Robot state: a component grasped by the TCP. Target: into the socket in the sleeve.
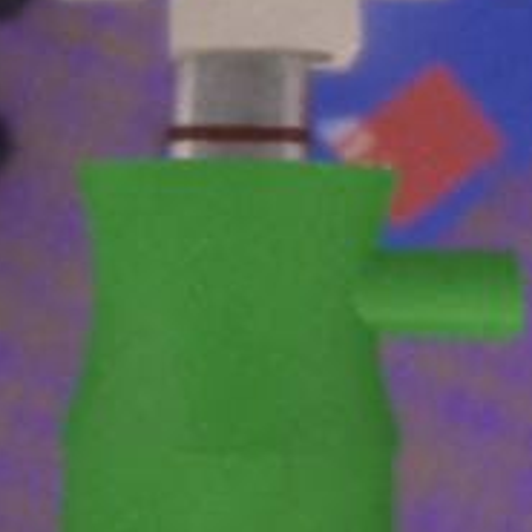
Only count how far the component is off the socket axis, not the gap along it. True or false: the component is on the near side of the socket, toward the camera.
True
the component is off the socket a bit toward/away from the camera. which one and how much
toward, 1.8 mm
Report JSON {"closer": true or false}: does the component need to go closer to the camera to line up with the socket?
{"closer": false}
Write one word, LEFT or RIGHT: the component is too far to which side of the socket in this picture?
LEFT
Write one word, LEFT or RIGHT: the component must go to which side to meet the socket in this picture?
RIGHT
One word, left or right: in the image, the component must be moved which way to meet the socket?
right
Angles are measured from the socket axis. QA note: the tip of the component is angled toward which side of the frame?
Right
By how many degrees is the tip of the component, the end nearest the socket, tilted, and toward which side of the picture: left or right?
2° to the right
